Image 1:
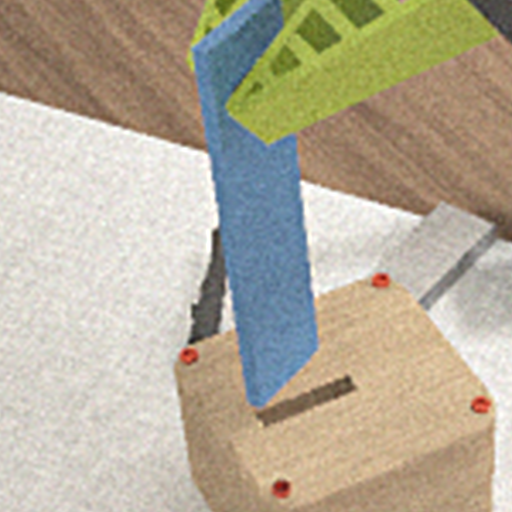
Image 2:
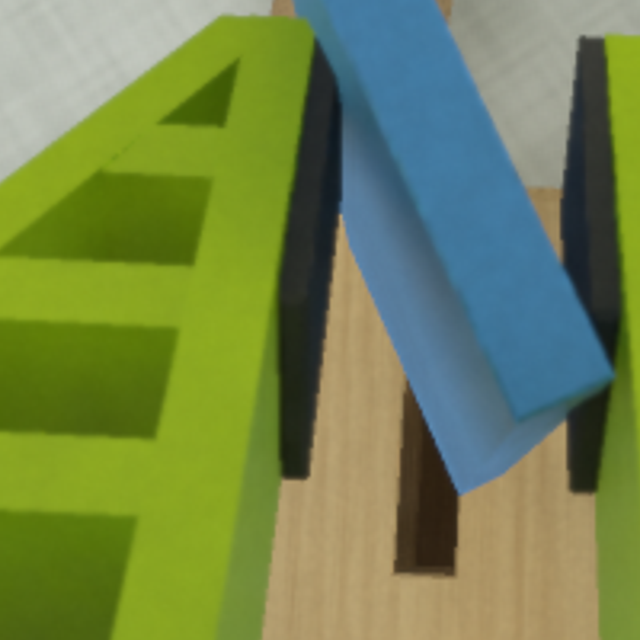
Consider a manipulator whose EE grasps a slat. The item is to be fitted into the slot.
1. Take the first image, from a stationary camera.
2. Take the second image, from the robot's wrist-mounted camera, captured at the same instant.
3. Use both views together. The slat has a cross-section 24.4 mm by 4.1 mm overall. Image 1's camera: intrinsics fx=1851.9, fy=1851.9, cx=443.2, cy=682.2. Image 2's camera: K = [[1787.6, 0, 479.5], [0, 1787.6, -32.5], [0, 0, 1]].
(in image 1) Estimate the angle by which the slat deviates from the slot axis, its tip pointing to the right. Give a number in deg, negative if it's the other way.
2
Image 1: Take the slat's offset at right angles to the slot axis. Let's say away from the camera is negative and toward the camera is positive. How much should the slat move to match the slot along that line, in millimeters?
-2.8 mm
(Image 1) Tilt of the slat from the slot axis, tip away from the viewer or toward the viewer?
toward
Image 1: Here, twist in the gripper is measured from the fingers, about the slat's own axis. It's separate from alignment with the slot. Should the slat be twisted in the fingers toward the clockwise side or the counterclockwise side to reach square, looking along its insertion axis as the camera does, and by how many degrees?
the clockwise side, 28 degrees
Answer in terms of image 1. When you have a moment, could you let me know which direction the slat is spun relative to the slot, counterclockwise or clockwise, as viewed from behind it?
Counterclockwise
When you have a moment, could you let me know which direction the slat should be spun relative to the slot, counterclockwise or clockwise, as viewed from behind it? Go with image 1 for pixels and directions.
Clockwise
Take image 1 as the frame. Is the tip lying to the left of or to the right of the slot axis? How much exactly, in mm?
left, 5.0 mm
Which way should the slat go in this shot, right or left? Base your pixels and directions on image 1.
It should go right.
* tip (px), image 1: [283, 376]
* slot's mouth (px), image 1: [306, 400]
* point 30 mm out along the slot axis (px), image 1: [299, 311]
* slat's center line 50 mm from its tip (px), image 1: [261, 209]
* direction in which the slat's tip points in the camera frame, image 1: [0.03, 0.61, 0.79]
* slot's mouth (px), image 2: [431, 431]
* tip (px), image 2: [424, 359]
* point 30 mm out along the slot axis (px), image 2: [415, 411]
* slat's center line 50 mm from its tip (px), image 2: [426, 281]
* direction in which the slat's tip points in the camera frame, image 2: [-0.03, 0.31, 0.95]
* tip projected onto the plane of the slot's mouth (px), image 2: [429, 370]
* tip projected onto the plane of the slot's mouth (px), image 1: [287, 410]
